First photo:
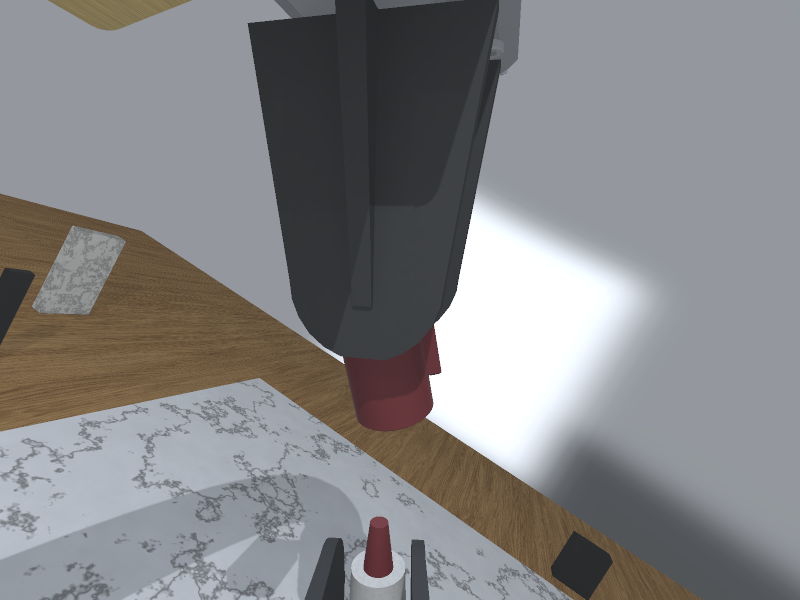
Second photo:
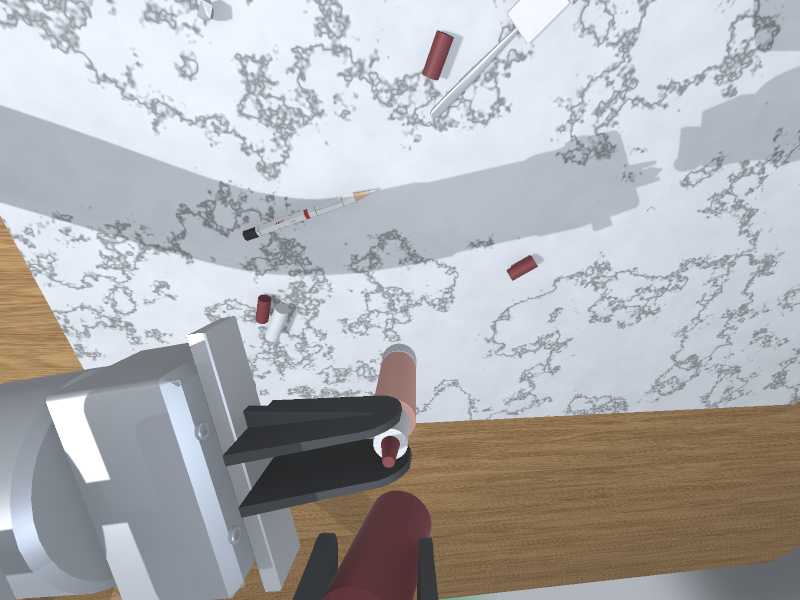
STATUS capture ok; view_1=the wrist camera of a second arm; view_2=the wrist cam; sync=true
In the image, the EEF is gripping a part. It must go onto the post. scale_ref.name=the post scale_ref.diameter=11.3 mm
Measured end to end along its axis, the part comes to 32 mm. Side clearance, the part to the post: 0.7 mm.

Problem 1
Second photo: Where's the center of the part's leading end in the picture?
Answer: [400, 520]
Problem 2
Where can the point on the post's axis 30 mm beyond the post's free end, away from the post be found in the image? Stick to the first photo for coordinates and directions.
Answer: [382, 365]
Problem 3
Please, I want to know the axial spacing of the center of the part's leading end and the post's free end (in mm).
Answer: 20.5
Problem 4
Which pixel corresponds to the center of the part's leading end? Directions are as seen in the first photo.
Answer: [395, 409]
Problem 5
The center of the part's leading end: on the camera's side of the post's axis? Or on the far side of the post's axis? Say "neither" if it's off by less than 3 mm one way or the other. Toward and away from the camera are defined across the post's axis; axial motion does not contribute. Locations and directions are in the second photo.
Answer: neither
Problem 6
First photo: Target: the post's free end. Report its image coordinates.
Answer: [379, 522]
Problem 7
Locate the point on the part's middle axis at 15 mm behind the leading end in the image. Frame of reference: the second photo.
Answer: [383, 562]
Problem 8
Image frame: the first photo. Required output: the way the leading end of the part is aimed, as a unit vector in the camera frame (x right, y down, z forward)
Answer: [0.17, 0.94, 0.28]
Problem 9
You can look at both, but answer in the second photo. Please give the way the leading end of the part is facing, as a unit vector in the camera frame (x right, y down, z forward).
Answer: [0.23, -0.06, 0.97]
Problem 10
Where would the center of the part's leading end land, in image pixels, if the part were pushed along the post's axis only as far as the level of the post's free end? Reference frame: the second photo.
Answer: [403, 467]
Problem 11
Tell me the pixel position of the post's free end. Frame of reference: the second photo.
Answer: [388, 462]
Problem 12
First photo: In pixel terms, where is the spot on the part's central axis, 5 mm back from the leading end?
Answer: [390, 385]
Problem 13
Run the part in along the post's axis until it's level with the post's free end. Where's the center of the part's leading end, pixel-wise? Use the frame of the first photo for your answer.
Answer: [392, 510]
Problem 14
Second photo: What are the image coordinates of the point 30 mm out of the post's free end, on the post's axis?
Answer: [379, 545]
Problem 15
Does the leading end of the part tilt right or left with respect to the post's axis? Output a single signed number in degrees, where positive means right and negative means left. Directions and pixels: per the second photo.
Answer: 11
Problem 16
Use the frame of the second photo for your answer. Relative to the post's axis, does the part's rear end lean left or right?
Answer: Left
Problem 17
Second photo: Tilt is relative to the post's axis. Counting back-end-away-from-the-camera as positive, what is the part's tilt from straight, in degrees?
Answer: -8 degrees
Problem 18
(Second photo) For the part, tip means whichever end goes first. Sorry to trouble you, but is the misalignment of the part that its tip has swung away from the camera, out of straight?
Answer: Yes
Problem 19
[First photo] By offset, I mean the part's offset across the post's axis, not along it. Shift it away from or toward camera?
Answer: Toward
